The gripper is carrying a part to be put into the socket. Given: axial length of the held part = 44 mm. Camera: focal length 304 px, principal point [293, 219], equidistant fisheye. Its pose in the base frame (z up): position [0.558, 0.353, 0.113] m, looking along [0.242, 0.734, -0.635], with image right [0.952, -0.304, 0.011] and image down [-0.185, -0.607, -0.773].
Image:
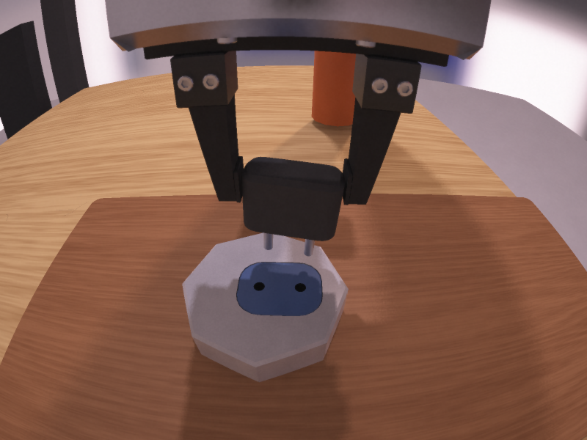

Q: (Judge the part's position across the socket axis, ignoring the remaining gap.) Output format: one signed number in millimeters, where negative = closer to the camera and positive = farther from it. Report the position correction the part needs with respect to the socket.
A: -14.0
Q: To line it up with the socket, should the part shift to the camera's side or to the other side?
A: the camera's side
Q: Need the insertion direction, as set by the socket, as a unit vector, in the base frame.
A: [0.00, 0.00, -1.00]
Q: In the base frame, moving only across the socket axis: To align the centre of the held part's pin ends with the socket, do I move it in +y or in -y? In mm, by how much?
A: -y, 12.3 mm
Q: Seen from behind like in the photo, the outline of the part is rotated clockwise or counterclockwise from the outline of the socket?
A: clockwise
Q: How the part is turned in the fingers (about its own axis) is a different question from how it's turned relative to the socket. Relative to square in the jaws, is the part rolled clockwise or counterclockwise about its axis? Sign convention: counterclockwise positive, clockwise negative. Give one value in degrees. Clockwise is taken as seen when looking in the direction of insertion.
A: -8
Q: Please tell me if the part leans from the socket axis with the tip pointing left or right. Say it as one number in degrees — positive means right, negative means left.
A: -3
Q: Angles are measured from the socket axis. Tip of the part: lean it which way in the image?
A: Right
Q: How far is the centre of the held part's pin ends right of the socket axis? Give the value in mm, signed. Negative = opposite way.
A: 4.2
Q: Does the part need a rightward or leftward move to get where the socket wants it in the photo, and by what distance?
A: Leftward, 4.2 mm
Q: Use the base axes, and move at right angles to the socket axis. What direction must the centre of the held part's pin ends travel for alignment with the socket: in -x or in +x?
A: -x
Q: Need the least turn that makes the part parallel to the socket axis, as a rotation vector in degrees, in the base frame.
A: [-2, -3, 0]
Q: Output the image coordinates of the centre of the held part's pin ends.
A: [288, 250]
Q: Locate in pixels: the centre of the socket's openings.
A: [279, 287]
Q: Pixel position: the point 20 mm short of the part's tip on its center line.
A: [290, 217]
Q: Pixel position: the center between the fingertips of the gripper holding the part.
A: [292, 194]
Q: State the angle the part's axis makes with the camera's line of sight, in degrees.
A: 44 degrees
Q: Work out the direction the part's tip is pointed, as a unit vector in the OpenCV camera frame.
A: [-0.06, 0.76, 0.64]
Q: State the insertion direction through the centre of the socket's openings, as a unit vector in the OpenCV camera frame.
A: [-0.01, 0.77, 0.63]
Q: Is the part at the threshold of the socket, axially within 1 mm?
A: no
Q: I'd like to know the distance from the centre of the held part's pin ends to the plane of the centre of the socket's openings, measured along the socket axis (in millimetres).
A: 9.8 mm
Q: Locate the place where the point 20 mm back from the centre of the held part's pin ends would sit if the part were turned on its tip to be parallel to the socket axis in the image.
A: [288, 217]
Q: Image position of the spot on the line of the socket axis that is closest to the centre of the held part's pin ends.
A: [279, 273]
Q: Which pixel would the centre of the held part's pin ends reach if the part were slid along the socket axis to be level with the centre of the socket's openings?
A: [288, 264]
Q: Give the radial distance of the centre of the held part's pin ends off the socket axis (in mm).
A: 14.6 mm
